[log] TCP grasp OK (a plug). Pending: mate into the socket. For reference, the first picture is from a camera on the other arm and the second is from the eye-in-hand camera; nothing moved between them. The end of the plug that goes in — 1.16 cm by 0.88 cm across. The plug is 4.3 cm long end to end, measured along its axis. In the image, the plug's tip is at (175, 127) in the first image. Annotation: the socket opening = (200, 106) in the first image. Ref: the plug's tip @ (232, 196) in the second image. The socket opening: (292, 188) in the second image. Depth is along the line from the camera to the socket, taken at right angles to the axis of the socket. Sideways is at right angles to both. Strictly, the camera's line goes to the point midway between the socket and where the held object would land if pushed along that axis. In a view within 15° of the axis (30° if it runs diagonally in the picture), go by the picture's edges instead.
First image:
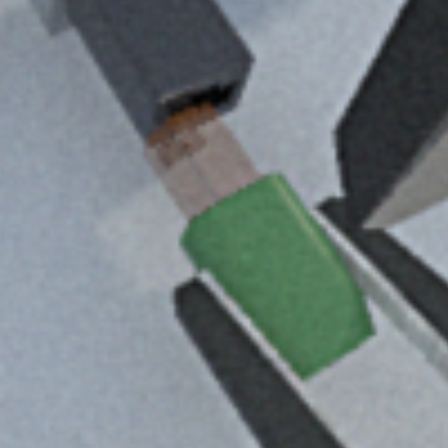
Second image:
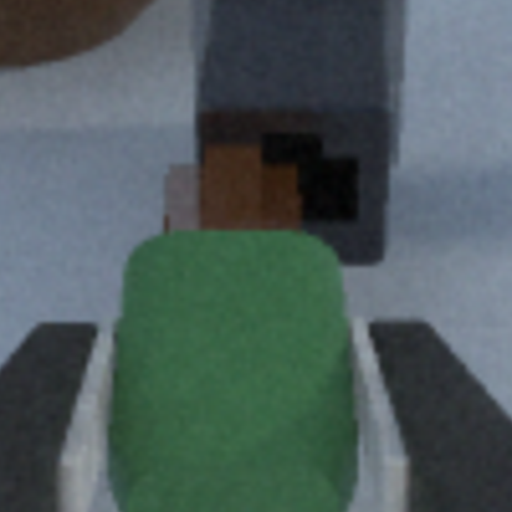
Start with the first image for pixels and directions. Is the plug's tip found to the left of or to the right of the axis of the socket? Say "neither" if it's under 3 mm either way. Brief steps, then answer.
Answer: Leading end at (175, 127), socket at (200, 106)
Gap along the axis ≈ 1.5 mm
Pushed straight in, it lands at (170, 119)
Its miss has a component of 32.7 px to the left
Scale that way ≈ 6.42 px/mm
Offset = 32.7 / 6.42 = 5.1 mm
Answer: left
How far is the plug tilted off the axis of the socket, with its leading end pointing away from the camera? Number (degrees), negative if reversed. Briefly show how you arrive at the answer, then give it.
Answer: If it were straight, the plug would be seen about 71° from end-on
It's seen about 72° from end-on
Its back end leans 72 - 71 = 1° further from the camera, so its leading end points nearer to the camera
Answer: -1
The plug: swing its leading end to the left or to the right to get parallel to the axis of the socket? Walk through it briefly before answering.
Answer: Leading end at (175, 127)
30 mm back along its center line: (284, 288)
If it were straight, that would be at (275, 294)
The difference has a component of 10.6 px to the right
At about 6.82 px/mm, that's 10.6 / 6.82 = 1.6 mm
Its back end leans asin(1.6 / 30) = 3° that way, so its leading end points to the left
Answer: right
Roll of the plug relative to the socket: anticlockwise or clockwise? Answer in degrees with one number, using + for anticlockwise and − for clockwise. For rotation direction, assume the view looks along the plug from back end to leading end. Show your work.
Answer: Across its leading end, its midline runs from (144, 144) to (206, 111)
Matched to the socket, that would run from (144, 144) to (206, 111)
So it's rolled about 0°
Answer: 0
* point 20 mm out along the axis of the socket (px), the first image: (266, 212)
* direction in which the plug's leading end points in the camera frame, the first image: [-0.50, -0.80, 0.34]
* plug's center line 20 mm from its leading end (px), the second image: (232, 325)
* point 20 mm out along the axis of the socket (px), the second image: (286, 315)
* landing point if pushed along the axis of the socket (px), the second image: (233, 188)
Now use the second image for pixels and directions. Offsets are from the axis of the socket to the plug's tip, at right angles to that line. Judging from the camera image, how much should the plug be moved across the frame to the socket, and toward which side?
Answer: 5.4 mm toward the right
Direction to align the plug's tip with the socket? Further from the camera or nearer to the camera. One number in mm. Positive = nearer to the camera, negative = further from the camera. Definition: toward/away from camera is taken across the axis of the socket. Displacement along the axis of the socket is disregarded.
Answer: 0.4
